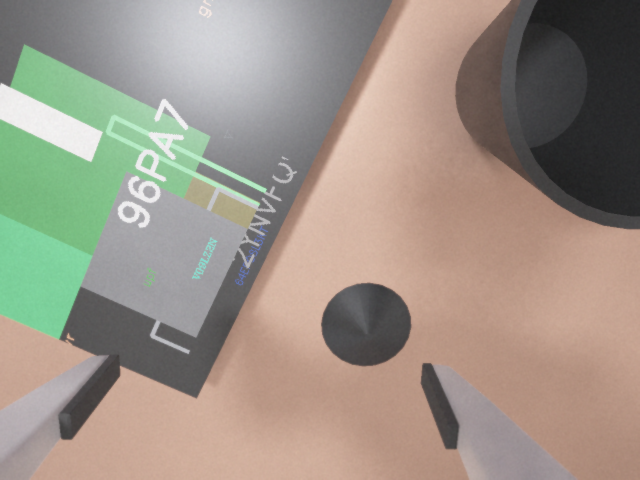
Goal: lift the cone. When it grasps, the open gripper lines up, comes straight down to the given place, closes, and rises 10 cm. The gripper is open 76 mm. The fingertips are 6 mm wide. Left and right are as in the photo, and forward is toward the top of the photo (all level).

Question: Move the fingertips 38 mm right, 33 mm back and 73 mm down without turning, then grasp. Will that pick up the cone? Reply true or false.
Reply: false
